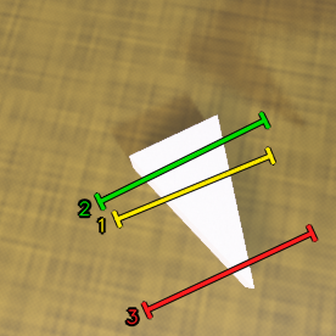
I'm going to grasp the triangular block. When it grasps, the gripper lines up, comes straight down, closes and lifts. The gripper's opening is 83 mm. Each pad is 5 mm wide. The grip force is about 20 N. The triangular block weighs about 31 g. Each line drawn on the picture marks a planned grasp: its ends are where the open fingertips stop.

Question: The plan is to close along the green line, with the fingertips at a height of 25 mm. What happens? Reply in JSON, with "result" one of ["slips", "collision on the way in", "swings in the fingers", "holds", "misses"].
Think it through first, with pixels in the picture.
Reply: Open fingertips: (100, 201) and (264, 120)
Way in: clear.
Between the pads: nothing. They close 6 mm short of it.
Answer: {"result": "misses"}
